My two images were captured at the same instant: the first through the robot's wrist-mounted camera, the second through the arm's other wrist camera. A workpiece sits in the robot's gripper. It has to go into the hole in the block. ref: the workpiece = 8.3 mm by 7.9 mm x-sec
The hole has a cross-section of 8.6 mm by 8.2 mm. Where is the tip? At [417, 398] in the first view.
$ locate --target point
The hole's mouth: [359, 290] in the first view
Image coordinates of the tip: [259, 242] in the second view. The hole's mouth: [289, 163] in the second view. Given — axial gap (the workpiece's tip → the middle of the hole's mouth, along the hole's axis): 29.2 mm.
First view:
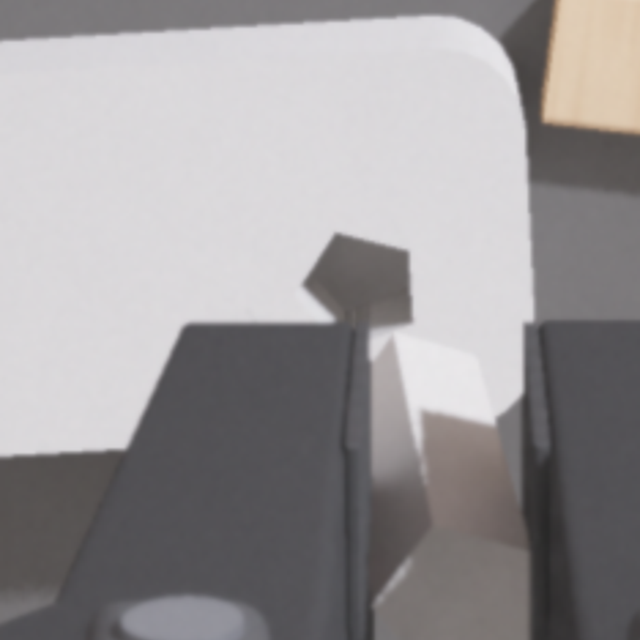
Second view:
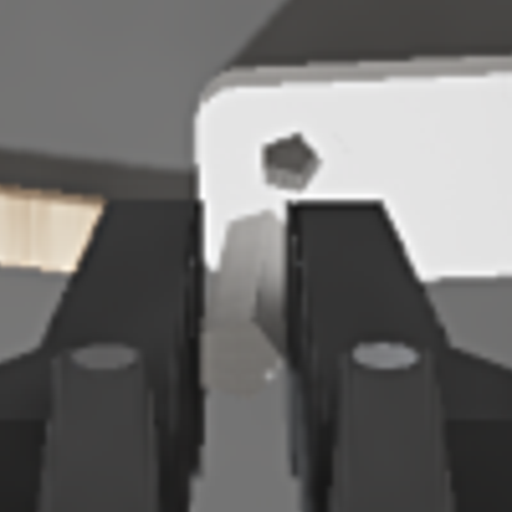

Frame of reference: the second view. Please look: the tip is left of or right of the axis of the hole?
left
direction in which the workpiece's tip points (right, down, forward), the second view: [0.08, -0.28, 0.96]
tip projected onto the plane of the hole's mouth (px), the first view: [411, 270]
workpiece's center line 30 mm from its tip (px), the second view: [241, 341]
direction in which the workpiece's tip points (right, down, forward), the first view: [-0.06, -0.25, 0.97]
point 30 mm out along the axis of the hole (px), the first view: [357, 424]
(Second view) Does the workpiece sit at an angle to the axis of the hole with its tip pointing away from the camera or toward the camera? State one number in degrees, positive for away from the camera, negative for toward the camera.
0
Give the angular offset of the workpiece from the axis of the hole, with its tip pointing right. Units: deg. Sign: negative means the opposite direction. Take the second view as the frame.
+3
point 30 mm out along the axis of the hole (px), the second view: [291, 233]
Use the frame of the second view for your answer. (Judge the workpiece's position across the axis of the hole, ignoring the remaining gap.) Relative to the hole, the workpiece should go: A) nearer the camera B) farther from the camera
A
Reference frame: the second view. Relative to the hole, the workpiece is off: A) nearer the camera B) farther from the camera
B
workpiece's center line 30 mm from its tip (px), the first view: [454, 571]
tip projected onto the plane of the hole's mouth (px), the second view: [262, 173]
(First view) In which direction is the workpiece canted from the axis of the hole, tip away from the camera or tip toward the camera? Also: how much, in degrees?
0°
